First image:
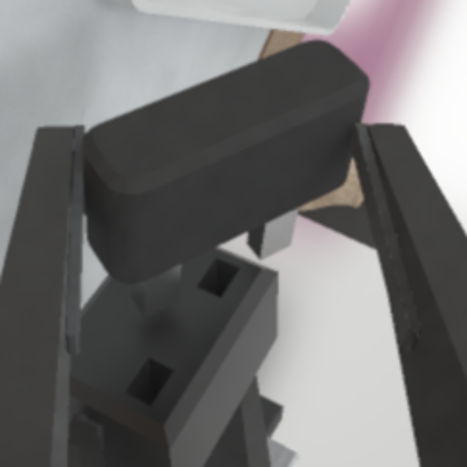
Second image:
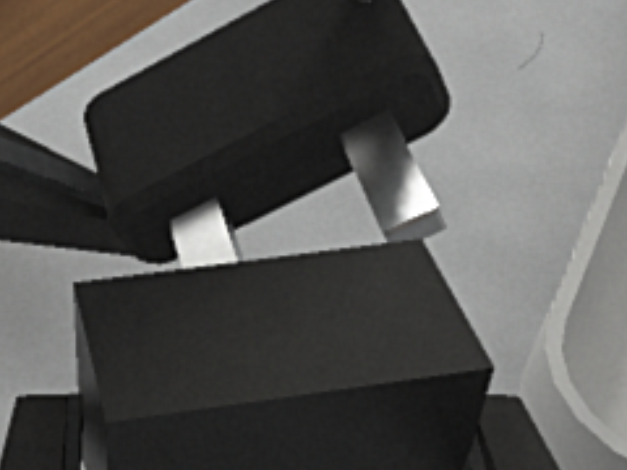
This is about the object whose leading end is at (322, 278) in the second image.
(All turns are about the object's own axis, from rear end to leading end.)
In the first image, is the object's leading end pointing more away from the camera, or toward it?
away
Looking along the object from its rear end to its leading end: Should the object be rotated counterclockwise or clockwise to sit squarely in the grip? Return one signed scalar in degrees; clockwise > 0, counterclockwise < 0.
29
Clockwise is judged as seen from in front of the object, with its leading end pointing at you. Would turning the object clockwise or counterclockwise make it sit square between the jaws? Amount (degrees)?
29 degrees counterclockwise
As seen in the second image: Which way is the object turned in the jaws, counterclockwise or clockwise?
clockwise
